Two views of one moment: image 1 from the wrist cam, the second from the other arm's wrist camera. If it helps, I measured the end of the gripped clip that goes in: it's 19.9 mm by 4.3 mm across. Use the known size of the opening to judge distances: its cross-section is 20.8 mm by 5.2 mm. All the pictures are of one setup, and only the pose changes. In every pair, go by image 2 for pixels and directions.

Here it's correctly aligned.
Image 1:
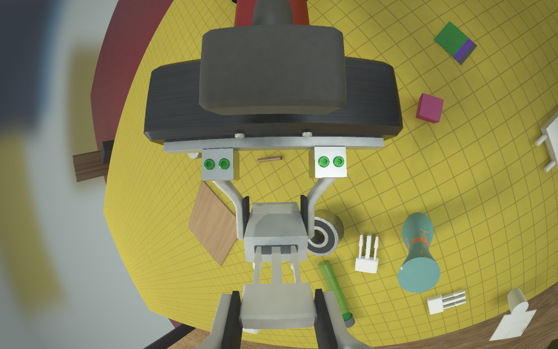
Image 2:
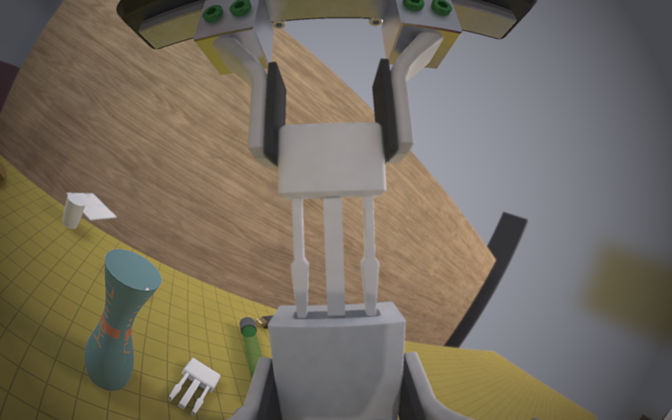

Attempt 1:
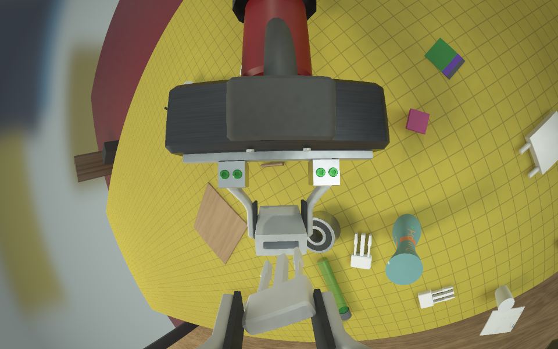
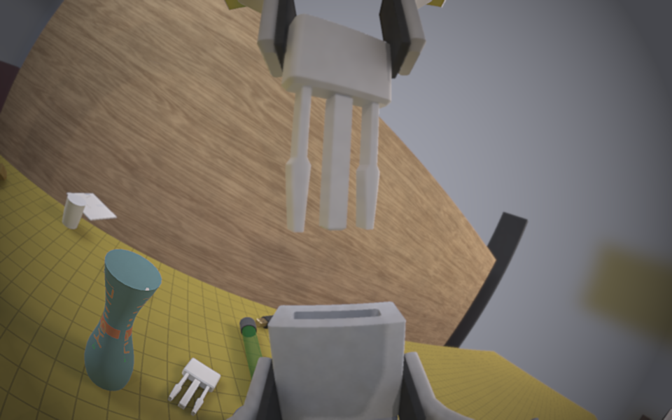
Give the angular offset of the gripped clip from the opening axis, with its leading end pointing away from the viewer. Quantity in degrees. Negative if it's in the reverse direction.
7
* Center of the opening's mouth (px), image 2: [336, 314]
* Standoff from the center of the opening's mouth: 20.6 mm
